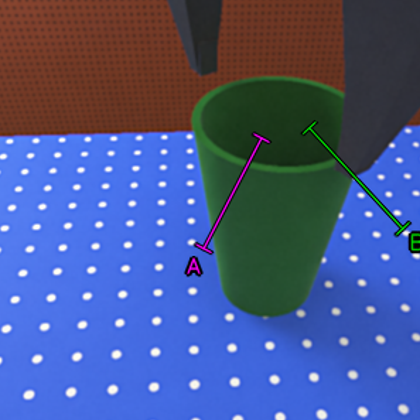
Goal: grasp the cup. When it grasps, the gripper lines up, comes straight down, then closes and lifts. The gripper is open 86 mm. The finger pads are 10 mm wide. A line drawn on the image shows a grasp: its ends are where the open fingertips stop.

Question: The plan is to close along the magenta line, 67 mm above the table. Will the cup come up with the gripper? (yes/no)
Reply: yes
